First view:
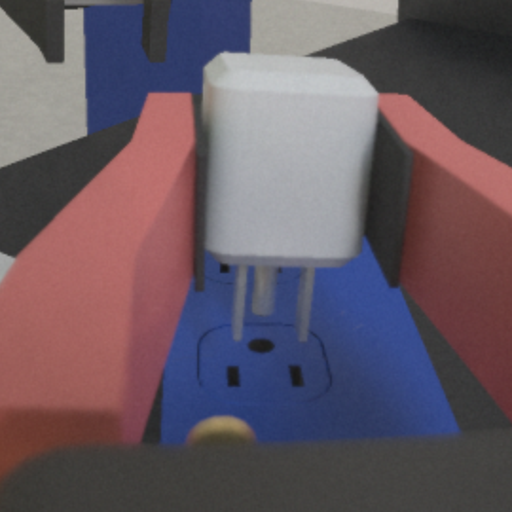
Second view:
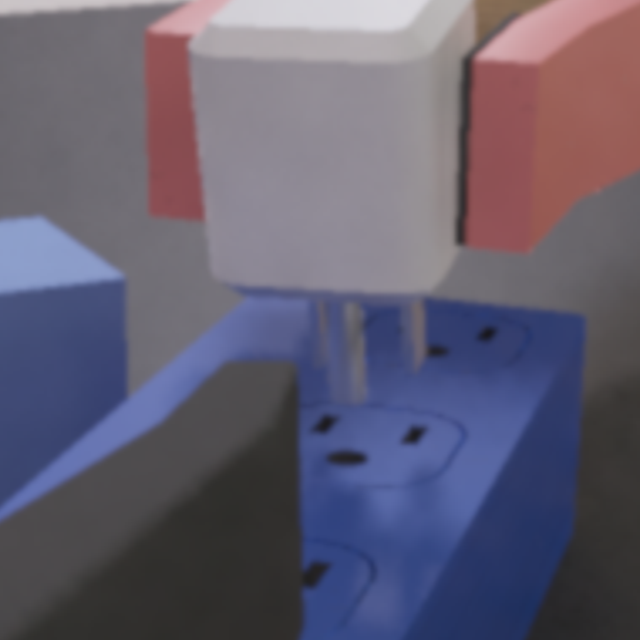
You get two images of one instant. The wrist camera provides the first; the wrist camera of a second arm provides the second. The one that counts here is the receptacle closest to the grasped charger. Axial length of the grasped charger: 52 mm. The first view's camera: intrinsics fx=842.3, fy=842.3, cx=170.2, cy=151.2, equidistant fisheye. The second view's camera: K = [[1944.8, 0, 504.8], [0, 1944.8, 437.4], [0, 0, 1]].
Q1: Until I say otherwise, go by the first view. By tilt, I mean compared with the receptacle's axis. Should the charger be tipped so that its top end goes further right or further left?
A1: left
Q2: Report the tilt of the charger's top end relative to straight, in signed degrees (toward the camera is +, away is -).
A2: -8.1°
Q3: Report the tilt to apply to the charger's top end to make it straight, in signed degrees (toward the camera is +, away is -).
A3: +8.1°
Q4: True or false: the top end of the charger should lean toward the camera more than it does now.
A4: True
